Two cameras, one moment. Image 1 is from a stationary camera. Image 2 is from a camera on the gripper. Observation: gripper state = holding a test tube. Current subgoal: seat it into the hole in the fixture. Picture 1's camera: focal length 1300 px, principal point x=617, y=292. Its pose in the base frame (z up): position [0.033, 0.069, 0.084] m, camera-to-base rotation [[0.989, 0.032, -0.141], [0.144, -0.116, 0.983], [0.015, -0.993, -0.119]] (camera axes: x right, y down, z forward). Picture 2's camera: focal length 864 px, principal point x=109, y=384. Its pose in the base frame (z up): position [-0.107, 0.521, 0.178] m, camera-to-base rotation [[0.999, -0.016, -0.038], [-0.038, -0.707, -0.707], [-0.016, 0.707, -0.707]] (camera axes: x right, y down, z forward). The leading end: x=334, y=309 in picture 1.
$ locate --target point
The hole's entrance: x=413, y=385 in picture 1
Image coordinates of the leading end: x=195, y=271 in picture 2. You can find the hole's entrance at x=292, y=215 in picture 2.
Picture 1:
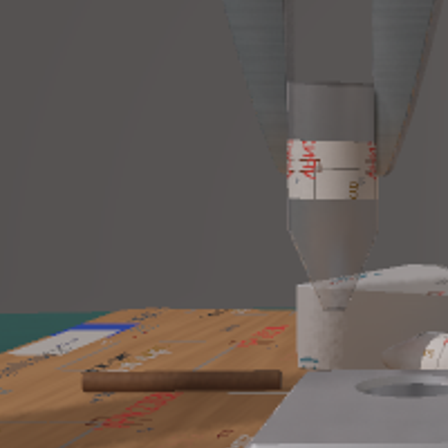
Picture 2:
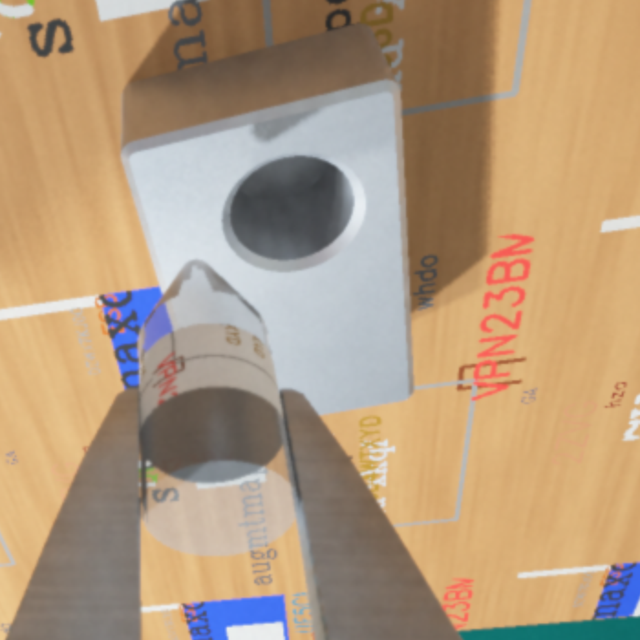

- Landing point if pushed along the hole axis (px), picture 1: x=335, y=381
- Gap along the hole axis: 20.4 mm
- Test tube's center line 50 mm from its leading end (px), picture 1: x=333, y=127
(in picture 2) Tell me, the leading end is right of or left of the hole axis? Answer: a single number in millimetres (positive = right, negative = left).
-22.1
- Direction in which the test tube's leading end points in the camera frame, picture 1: [-0.02, 0.99, 0.11]
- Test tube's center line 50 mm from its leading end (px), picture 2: x=213, y=454
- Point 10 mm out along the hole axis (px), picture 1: x=413, y=350
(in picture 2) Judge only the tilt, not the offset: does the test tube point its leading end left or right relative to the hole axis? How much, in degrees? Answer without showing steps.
0°
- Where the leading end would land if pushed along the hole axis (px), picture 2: x=190, y=214
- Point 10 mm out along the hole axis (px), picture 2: x=299, y=242
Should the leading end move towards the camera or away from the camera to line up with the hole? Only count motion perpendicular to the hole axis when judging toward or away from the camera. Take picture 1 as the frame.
Towards
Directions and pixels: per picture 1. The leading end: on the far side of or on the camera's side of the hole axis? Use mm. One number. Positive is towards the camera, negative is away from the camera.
-8.1
